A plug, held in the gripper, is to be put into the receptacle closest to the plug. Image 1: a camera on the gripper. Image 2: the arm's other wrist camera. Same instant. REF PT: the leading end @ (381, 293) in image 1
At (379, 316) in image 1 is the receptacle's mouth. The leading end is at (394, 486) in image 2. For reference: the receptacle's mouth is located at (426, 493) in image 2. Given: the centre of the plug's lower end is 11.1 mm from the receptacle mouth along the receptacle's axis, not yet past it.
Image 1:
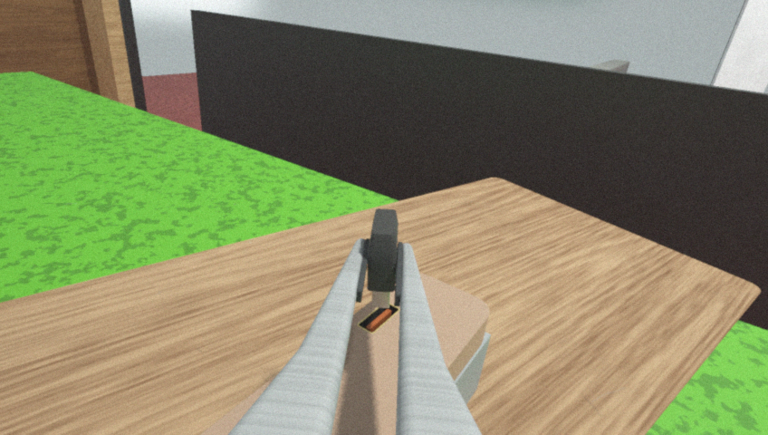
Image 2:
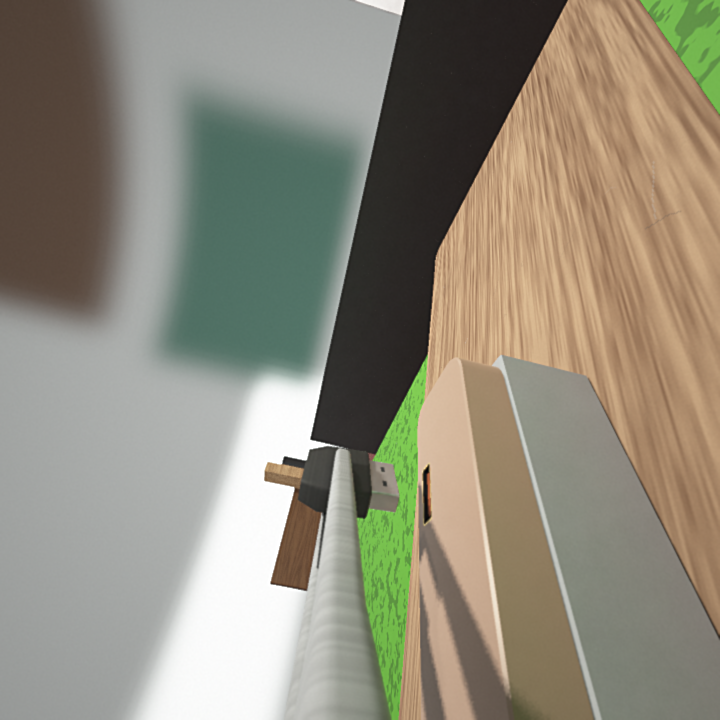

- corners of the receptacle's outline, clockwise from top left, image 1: (357, 325), (385, 302), (399, 309), (372, 333)
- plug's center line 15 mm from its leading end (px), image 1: (383, 258)
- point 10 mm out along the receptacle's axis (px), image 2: (397, 486)
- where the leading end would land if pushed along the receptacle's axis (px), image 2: (426, 493)
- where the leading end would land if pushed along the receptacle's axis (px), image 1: (379, 317)

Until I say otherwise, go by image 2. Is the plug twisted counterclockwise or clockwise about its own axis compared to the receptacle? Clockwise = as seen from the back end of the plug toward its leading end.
counterclockwise

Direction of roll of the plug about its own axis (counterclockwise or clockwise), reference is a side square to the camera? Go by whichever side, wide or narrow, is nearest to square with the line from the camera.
clockwise

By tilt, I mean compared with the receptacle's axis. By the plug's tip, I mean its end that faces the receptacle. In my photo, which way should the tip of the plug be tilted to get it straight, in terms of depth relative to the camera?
Away from the camera

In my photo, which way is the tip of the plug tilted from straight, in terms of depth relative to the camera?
Toward the camera

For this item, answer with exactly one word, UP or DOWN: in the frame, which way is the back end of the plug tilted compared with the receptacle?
DOWN
